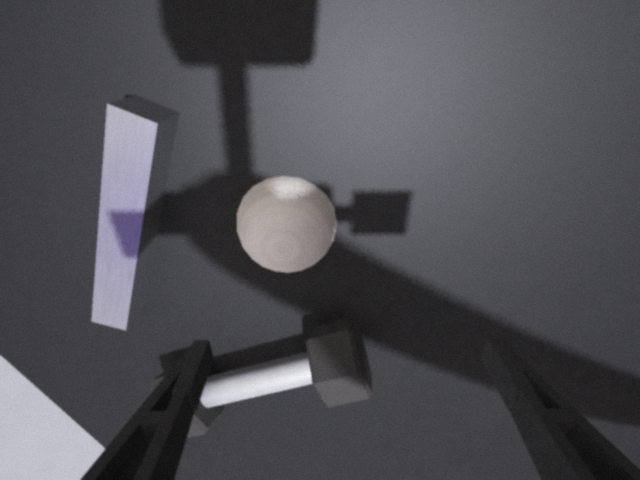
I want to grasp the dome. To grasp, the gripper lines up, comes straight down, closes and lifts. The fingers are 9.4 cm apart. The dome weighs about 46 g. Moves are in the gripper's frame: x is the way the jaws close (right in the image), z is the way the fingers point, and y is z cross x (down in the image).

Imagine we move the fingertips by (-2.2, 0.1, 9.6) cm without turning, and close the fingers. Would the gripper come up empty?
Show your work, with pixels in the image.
Open fingertips: (220, 221) and (376, 220)
Their height above the table: 2.0 cm
Way in: clear.
The fingers overlap it by 1.2 cm from their tips.
They meet a corner or a slope.
That's too steep for friction to hold.
Answer: Yes

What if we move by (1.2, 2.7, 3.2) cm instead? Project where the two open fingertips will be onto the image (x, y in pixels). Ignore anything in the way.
(266, 333) and (464, 332)

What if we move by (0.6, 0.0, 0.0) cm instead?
(230, 348) and (501, 347)

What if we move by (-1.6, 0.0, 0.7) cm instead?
(173, 333) and (430, 332)

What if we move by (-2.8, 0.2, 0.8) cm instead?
(144, 333) and (398, 332)

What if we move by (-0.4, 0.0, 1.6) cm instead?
(212, 317) and (454, 316)

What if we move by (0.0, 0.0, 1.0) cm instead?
(219, 327) and (471, 325)

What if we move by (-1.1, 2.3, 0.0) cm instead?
(194, 389) and (439, 388)
